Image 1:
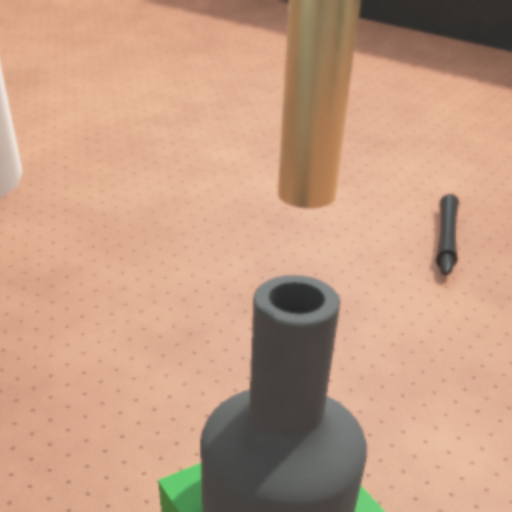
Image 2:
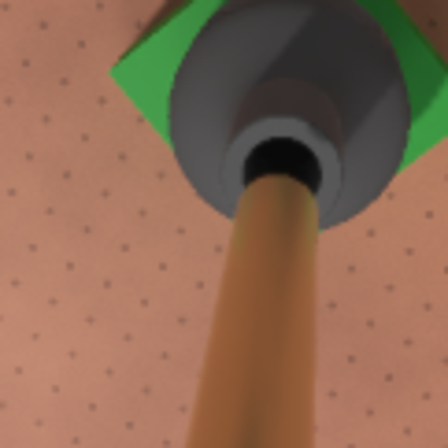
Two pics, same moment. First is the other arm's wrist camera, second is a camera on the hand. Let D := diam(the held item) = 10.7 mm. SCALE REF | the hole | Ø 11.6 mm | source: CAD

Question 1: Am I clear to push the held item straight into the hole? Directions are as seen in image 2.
Yes. It's lined up and straight, so guide it straight in.
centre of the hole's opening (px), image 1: (296, 297)
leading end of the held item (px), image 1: (306, 194)
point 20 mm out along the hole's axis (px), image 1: (305, 203)
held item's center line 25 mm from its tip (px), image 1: (321, 37)
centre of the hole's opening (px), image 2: (281, 175)
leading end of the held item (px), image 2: (276, 214)
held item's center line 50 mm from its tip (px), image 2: (261, 346)
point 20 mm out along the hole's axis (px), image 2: (277, 211)
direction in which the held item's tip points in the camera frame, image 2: [0.10, -0.19, 0.98]
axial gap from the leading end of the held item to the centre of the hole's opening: 22 mm
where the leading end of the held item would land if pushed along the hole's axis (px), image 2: (281, 175)
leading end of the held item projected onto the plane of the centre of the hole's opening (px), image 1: (297, 297)
